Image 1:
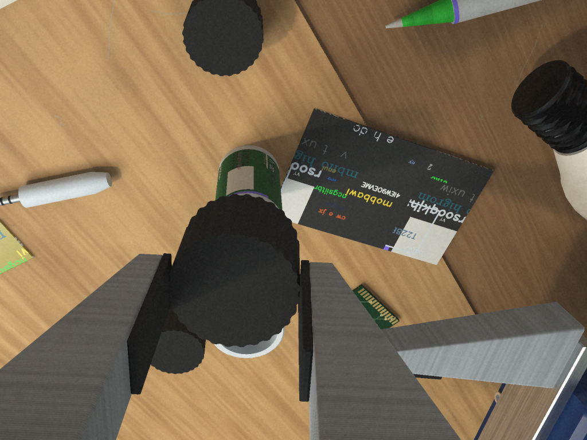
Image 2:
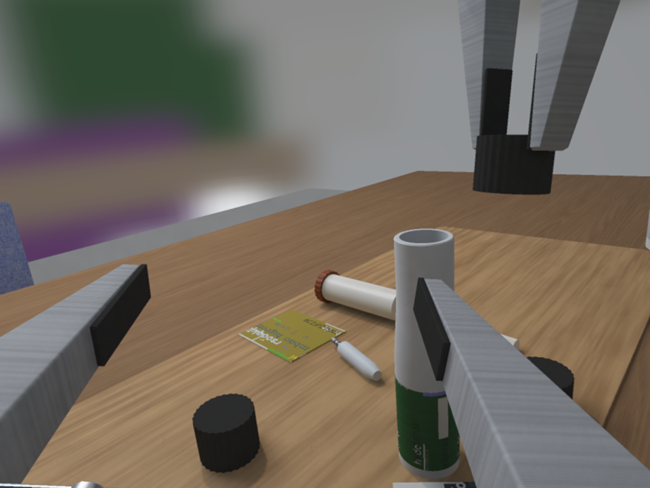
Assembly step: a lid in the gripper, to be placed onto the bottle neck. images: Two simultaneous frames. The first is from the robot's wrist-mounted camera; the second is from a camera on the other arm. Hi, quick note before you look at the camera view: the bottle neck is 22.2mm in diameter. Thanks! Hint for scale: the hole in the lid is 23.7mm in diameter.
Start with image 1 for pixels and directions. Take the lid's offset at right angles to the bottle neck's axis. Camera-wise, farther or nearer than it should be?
Nearer
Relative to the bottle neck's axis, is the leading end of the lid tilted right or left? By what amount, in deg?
right, 3.6°
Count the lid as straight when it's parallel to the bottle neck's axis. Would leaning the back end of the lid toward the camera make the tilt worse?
Yes
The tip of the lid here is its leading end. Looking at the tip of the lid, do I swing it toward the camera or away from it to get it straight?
Toward
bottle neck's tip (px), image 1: (246, 331)
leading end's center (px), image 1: (241, 247)
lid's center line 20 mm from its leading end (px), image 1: (234, 290)
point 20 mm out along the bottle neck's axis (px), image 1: (246, 382)
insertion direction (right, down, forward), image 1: [-0.06, -0.53, 0.85]
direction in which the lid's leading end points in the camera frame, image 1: [0.00, -0.42, 0.91]
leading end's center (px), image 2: (510, 191)
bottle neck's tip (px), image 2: (423, 236)
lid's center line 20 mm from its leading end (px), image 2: (515, 138)
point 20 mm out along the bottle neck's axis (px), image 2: (422, 183)
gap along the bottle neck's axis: 12.0 mm
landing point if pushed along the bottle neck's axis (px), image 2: (509, 221)
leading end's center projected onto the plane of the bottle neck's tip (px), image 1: (242, 221)
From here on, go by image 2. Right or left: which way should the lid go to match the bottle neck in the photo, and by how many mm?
Left, 31.6 mm
